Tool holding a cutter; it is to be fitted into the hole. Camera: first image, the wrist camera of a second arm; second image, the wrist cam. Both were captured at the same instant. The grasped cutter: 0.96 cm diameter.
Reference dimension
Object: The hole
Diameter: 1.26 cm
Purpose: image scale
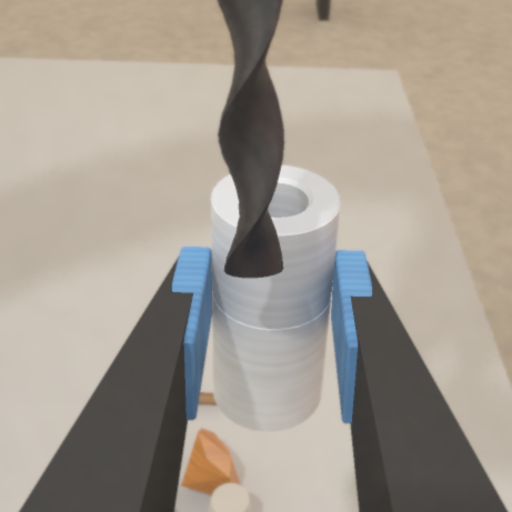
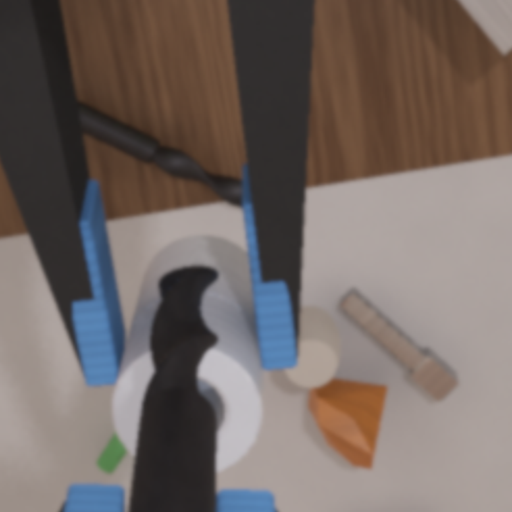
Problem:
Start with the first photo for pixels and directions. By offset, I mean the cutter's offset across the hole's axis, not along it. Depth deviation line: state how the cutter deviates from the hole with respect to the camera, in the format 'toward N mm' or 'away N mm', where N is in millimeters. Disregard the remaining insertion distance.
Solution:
toward 23.6 mm
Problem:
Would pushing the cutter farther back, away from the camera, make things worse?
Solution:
No
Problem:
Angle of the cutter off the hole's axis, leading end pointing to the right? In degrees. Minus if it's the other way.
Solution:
2.1
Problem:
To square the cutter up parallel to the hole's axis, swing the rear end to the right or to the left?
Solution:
Right
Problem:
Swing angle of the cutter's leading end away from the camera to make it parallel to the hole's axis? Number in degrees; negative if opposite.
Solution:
0.3
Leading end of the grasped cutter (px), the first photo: (253, 269)
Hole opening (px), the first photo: (276, 196)
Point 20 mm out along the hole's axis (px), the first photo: (280, 100)
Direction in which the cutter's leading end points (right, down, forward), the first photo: [0.00, 0.85, 0.52]
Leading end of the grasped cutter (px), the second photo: (188, 279)
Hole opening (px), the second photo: (186, 413)
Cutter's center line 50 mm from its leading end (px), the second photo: (177, 431)
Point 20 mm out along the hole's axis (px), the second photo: (177, 475)
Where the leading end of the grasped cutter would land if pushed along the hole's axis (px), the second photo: (189, 277)
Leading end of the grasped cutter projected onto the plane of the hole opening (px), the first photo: (253, 274)
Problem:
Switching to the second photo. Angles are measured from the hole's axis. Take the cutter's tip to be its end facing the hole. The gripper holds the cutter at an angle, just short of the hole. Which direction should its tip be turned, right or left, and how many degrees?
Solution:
Right, 2.1 degrees
